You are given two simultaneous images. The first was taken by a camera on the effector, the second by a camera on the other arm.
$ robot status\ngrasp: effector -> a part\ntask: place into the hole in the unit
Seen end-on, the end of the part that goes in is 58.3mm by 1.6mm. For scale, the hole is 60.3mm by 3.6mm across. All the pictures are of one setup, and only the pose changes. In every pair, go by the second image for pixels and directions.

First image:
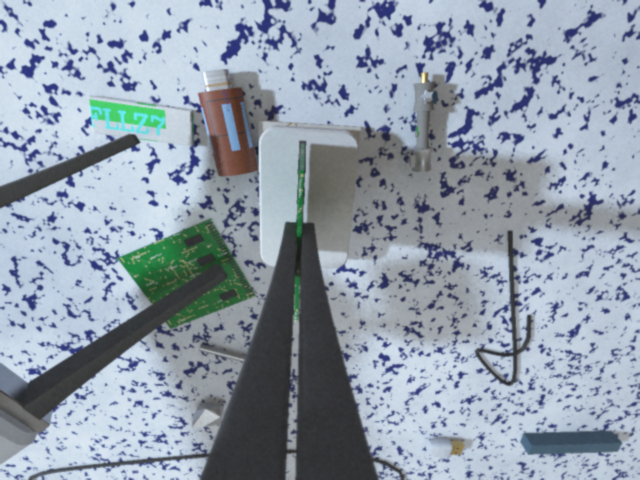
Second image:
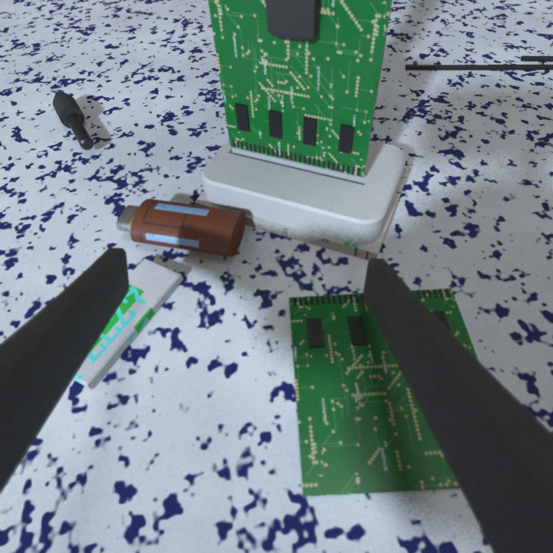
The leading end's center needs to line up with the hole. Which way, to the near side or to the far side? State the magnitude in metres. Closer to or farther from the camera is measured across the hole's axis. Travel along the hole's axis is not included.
0.0000 m

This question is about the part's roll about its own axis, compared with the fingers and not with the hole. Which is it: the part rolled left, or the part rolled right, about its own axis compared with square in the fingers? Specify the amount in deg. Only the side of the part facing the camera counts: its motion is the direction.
0°
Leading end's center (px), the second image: [294, 160]
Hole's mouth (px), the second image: [294, 165]
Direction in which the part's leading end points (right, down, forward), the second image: [0.04, 0.61, 0.79]
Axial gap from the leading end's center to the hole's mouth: 0.0026 m

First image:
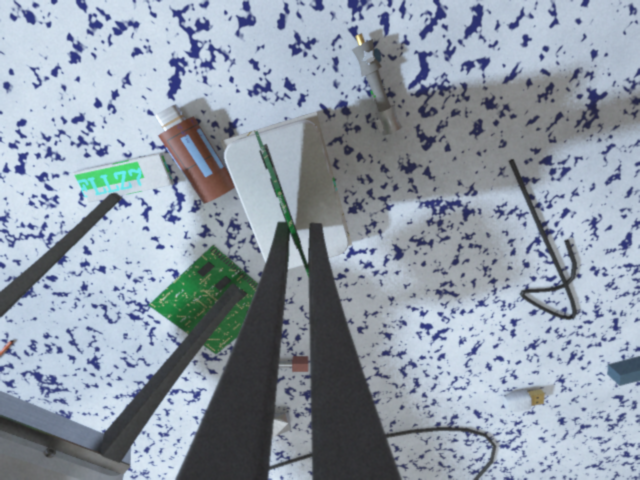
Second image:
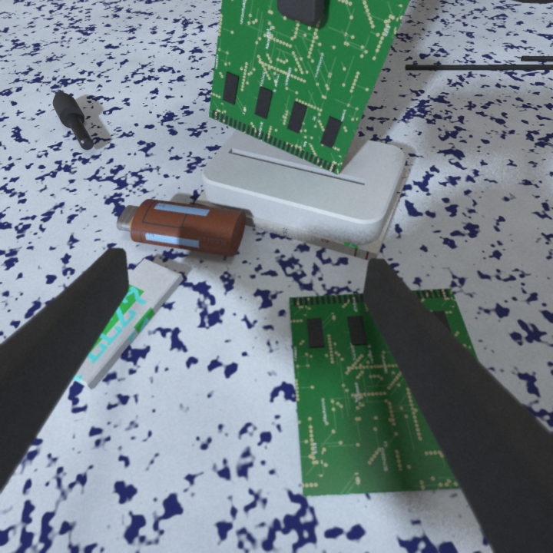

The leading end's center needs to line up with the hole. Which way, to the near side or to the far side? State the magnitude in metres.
0.0043 m to the near side

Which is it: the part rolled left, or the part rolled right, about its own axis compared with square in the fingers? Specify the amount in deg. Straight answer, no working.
18° right
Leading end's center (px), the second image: [272, 144]
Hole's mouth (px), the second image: [294, 165]
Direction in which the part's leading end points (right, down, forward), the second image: [-0.23, 0.64, 0.73]
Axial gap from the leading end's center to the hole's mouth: 0.0073 m
